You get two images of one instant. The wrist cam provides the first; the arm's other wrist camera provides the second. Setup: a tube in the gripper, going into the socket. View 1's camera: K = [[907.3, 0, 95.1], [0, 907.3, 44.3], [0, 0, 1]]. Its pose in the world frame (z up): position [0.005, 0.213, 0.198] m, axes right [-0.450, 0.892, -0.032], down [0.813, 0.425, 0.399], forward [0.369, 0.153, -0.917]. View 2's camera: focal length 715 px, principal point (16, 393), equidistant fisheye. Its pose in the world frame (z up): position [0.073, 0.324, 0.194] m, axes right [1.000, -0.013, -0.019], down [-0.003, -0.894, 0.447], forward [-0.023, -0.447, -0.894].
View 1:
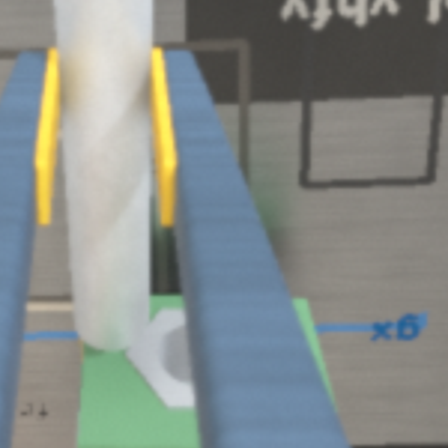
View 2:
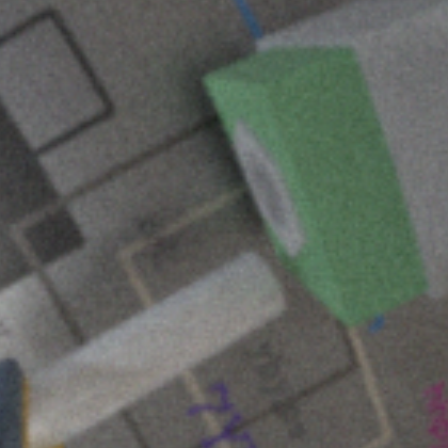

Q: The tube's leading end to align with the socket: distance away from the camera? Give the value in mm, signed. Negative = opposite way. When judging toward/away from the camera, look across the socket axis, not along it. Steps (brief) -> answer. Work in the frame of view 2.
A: View 2: tip at (264, 282), socket at (266, 190)
View 1: tip at (111, 319), socket at (203, 354)
Let g be the gap along the axis, d the offset away from view 2's camera, and s the offset downward in view 2
s ≈ 19.2 mm
In view 2 it looks 9.8 mm out along the axis: 0.98 g + 0.21 d - 0.01 s = 9.8
In view 1 it looks -21.1 mm across the axis (right is positive): -0.46 d - 0.89 s = -21.1
Solving: g = 8.3 mm, d = 8.7 mm
So: -8.7

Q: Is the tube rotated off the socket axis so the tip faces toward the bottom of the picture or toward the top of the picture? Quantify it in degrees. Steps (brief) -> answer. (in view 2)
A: Tip at (264, 282)
50 mm back along its center line: (86, 386)
If it were straight, that would be at (78, 368)
The difference has a component of 17.7 px toward the bottom of the picture
At about 4.19 px/mm, that's 17.7 / 4.19 = 4.2 mm
Its back end leans asin(4.2 / 50) = 5° that way, so its tip points toward the top of the picture
So: Up, 5°

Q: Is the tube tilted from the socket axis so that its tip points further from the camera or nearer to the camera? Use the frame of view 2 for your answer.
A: Further

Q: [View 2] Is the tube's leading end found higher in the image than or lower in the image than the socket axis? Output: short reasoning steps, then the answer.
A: Tip at (264, 282), socket at (266, 190)
Gap along the axis ≈ 8.4 mm
Pushed straight in, it lands at (294, 268)
Its miss has a component of 82.3 px toward the bottom of the picture
Scale that way ≈ 4.28 px/mm
Offset = 82.3 / 4.28 = 19.2 mm
So: Lower
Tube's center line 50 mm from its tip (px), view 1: (107, 151)
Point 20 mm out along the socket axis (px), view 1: (207, 282)
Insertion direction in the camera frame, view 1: [0.00, 0.92, 0.40]
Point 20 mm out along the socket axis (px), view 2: (189, 225)
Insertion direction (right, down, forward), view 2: [0.88, -0.41, -0.22]
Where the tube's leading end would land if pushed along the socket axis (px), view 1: (111, 348)

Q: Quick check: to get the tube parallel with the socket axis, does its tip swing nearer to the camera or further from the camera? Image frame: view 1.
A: Nearer
